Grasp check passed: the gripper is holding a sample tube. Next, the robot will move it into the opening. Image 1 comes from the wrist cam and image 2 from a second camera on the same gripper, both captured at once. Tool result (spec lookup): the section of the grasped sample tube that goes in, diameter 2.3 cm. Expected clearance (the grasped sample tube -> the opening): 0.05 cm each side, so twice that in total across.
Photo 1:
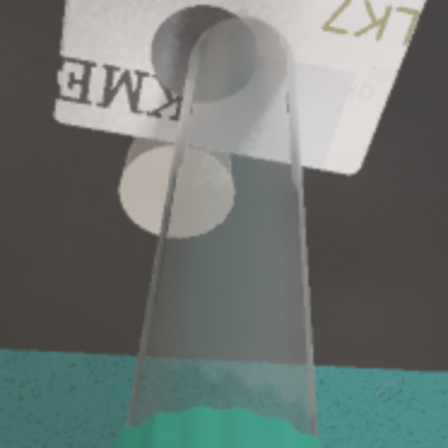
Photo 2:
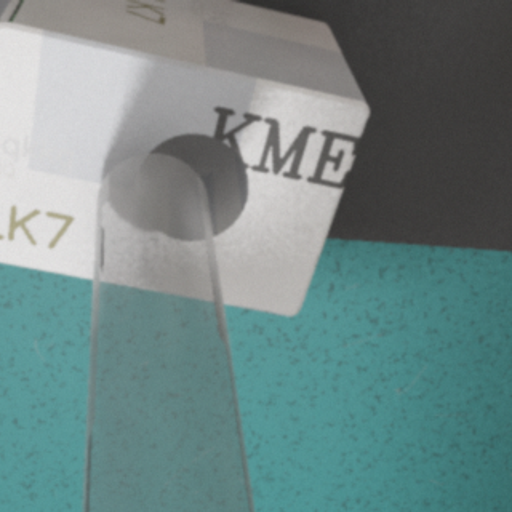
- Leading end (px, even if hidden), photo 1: (242, 66)
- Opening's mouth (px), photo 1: (204, 55)
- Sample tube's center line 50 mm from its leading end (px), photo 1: (235, 193)
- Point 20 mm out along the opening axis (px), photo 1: (202, 101)
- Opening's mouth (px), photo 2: (192, 189)
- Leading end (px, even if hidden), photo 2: (152, 204)
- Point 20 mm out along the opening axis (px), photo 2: (193, 232)
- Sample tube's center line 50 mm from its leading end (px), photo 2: (160, 351)
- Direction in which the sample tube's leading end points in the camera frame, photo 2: [-0.05, -0.68, 0.73]
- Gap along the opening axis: 0.59 cm
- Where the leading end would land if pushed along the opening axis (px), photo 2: (153, 191)
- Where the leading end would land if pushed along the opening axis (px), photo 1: (241, 53)
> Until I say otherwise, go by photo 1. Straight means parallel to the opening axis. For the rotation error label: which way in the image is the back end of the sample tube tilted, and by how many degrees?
Left, 3°
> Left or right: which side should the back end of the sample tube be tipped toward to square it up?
Right
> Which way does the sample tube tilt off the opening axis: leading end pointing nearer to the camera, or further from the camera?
Further
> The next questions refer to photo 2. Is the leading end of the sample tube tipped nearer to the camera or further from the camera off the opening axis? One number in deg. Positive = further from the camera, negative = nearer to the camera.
-3
